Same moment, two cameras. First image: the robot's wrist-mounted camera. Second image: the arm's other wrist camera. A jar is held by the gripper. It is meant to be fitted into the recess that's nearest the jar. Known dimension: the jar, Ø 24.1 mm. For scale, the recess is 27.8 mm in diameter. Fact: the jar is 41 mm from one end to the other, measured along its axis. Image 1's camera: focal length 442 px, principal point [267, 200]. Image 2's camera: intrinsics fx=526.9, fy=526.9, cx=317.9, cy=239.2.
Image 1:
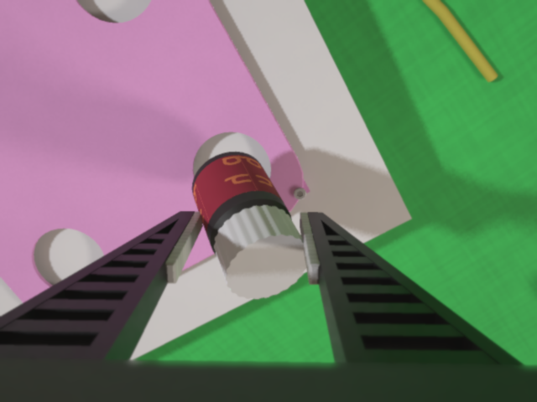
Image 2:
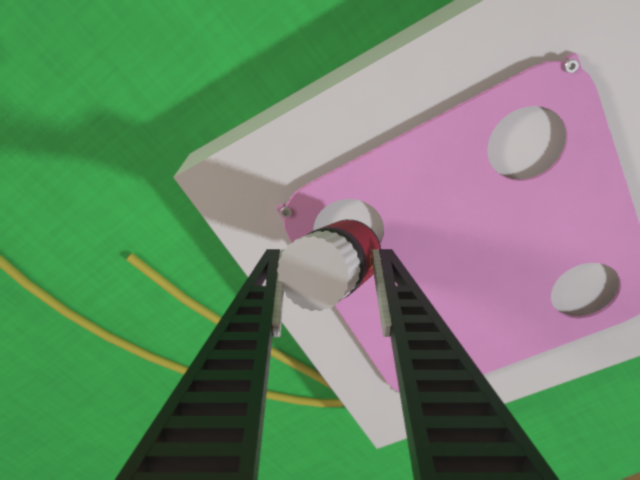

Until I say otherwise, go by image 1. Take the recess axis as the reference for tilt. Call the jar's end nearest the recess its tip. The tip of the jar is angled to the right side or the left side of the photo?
It is angled to the left side.
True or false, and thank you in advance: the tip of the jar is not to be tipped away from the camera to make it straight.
False
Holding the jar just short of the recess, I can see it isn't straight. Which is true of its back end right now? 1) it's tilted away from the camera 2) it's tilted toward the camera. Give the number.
1
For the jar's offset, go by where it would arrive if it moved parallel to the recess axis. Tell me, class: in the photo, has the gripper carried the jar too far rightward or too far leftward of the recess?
It has carried it too far leftward.
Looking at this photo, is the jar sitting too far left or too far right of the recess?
It's sitting too far left.
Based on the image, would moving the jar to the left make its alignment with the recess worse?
Yes
